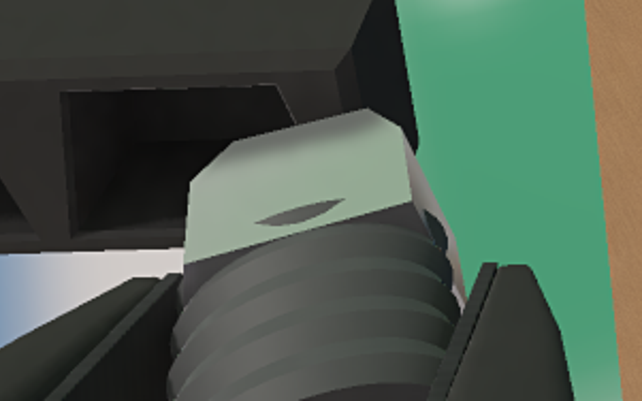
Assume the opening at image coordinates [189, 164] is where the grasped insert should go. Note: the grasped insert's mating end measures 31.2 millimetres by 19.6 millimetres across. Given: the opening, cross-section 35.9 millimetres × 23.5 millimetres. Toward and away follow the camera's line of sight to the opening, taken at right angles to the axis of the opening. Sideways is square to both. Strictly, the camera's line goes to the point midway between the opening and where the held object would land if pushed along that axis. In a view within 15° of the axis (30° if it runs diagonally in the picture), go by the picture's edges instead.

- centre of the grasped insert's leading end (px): [311, 165]

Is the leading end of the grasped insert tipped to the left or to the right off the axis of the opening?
left

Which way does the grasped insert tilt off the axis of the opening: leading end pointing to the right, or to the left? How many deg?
left, 17.0 degrees
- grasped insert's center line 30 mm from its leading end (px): [320, 370]

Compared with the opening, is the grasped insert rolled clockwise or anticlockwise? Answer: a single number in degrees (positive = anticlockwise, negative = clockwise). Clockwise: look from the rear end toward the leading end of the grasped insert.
0.0
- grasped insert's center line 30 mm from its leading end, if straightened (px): [217, 383]
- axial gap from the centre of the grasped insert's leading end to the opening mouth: 3.8 mm
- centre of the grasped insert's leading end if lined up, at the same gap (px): [177, 185]

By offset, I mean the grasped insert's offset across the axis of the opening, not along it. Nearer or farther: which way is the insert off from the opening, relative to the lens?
Nearer

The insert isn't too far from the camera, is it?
No, it isn't.
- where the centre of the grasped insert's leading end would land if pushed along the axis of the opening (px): [320, 143]

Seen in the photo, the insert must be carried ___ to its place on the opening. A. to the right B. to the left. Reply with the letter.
B

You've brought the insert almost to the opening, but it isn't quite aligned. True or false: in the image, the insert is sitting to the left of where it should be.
False
